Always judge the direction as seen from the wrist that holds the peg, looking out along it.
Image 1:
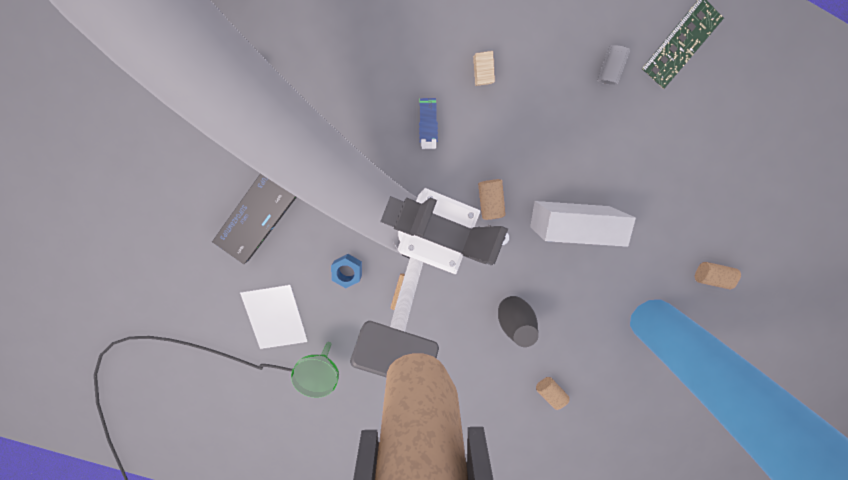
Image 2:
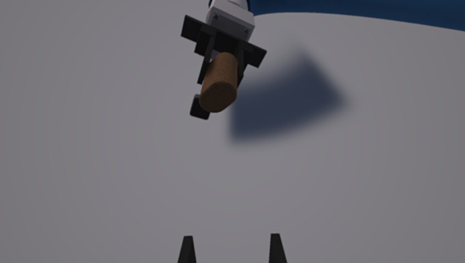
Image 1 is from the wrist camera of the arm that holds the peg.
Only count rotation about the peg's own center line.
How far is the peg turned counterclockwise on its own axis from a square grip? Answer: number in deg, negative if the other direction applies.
23
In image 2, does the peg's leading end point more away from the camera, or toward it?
Toward
